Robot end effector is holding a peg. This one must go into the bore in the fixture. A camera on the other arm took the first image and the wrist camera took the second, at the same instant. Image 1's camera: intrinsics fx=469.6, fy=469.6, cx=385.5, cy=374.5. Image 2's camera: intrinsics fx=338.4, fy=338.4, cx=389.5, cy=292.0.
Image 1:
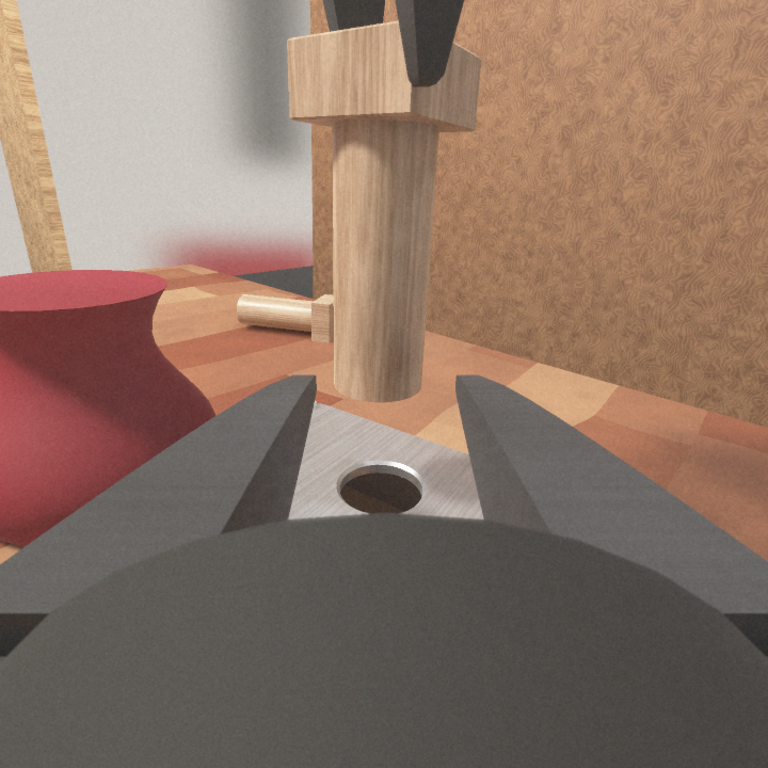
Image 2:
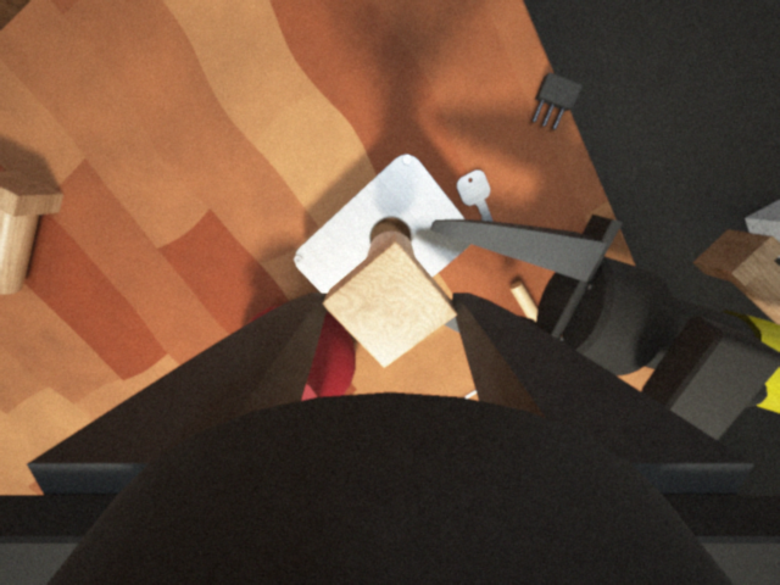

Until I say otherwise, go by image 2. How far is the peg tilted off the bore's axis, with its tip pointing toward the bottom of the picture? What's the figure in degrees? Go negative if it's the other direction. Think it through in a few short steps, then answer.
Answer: Tip at [391, 254]
50 mm back along its center line: [390, 277]
If it were straight, that would be at [391, 276]
The difference has a component of 1.2 px toward the bottom of the picture
At about 2.11 px/mm, that's 1.2 / 2.11 = 0.6 mm
Its tail end leans asin(0.6 / 50) = 1° that way, so its tip points toward the top of the picture
Answer: -1

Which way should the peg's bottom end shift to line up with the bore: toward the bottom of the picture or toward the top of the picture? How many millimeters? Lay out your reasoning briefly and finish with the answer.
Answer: Tip at [391, 254], bore at [390, 238]
Gap along the axis ≈ 38.8 mm
Pushed straight in, it lands at [391, 242]
Its miss has a component of 4.3 px toward the bottom of the picture
Scale that way ≈ 1.42 px/mm
Offset = 4.3 / 1.42 = 3.0 mm
Answer: 3.0 mm up
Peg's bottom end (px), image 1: [377, 383]
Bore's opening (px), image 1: [381, 485]
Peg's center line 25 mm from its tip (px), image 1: [380, 305]
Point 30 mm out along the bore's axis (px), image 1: [385, 407]
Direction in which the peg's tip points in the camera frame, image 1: [-0.04, 0.92, 0.38]
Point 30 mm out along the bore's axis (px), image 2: [390, 246]
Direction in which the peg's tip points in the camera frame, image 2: [0.01, -0.32, 0.95]
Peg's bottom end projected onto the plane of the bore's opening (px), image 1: [373, 486]

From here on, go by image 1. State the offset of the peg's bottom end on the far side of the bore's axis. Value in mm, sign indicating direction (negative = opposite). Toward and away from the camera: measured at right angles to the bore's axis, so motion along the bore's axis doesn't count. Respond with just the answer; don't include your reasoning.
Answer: -1.1

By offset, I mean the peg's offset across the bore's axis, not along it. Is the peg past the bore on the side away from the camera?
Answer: No

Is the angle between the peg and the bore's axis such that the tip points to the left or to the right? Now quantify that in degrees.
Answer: 1° right

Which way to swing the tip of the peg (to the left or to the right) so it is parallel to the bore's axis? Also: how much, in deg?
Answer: 1° left
